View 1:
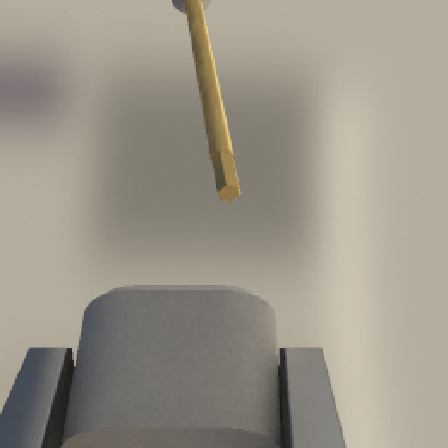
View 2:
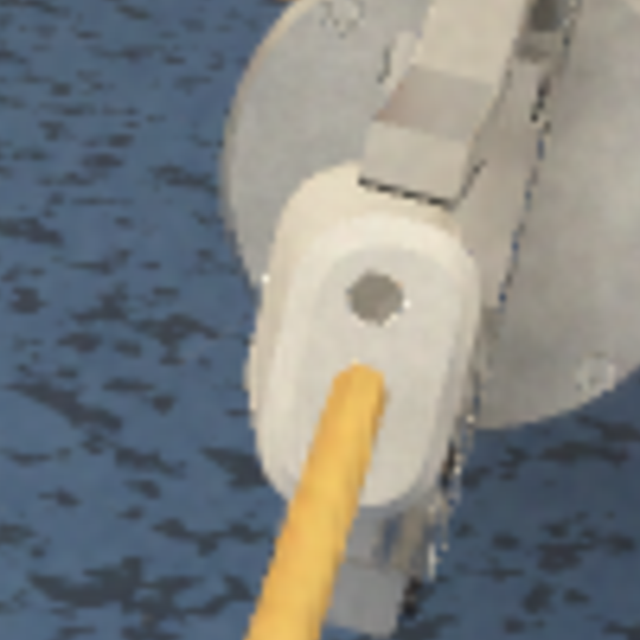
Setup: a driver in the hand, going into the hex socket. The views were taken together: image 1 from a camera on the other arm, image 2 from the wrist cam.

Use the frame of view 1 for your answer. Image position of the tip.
(229, 192)
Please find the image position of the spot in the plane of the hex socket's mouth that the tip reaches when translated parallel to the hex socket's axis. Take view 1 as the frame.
(227, 327)
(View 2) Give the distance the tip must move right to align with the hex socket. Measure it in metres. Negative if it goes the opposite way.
0.0033
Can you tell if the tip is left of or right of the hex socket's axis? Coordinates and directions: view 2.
left
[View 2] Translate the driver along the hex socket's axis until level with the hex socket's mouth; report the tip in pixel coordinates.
(333, 294)
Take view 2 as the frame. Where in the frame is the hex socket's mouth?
(375, 299)
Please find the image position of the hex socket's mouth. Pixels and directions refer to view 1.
(228, 314)
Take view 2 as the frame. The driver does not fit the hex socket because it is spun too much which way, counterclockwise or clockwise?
clockwise
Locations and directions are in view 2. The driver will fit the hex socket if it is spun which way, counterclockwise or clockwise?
counterclockwise
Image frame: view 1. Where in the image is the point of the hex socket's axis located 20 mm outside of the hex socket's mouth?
(229, 209)
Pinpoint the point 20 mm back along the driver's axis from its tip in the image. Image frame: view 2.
(327, 495)
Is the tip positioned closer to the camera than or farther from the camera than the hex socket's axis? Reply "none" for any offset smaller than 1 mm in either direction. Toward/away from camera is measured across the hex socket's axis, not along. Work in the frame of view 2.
closer
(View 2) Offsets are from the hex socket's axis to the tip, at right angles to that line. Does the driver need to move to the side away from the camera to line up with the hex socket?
Yes
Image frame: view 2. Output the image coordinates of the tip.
(361, 387)
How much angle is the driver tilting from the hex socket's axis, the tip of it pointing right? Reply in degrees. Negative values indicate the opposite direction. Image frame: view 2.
13.2
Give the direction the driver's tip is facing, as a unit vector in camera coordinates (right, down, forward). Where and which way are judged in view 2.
[0.17, -0.43, 0.89]
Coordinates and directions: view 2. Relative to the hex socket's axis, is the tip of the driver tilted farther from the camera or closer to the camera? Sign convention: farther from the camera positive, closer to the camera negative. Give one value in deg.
-1.6
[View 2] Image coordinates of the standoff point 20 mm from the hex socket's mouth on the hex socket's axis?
(398, 368)
